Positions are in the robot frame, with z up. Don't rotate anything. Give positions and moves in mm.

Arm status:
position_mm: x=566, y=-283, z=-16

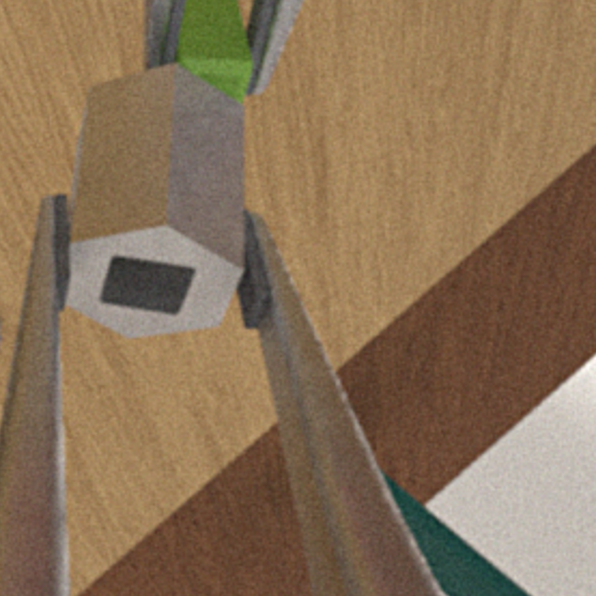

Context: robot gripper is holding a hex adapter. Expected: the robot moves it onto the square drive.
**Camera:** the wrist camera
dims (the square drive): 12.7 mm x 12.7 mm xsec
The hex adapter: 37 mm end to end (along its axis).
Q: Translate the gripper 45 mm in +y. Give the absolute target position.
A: x=566, y=-238, z=-16
